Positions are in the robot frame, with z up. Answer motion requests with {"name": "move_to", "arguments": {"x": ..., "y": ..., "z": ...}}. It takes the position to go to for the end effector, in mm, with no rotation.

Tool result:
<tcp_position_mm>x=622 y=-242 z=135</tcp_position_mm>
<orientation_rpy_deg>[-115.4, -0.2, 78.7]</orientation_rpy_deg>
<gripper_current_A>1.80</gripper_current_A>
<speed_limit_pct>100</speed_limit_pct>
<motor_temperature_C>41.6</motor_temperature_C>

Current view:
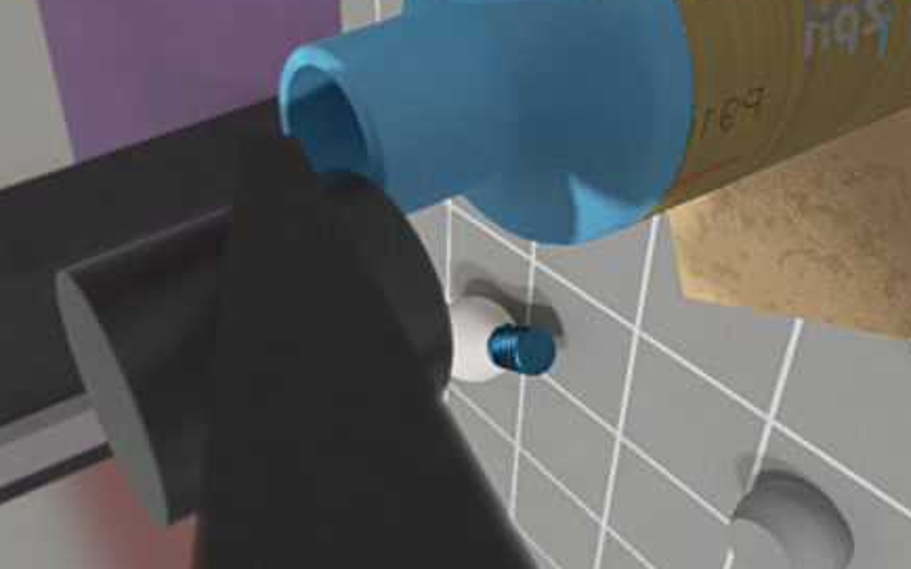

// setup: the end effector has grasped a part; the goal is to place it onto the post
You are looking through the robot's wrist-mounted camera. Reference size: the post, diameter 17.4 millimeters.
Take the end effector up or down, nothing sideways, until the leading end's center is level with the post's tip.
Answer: {"name": "move_to", "arguments": {"x": 622, "y": -242, "z": 133}}
